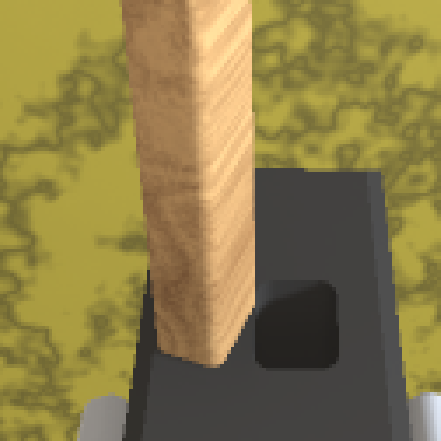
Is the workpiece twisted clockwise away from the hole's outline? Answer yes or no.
Yes
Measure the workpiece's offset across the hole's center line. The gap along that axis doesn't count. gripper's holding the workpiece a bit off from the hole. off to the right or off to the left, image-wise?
to the left
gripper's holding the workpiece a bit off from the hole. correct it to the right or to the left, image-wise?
to the right
